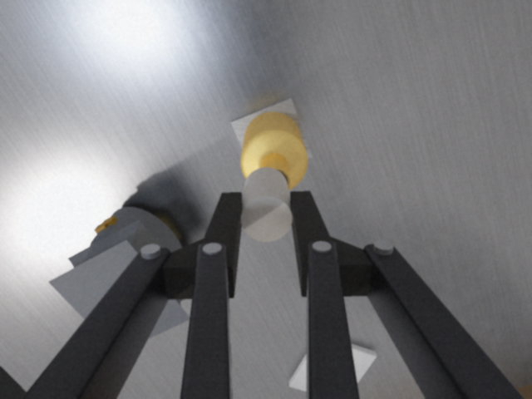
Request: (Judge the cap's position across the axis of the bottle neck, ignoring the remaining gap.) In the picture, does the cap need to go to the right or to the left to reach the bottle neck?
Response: It needs to go to the right.
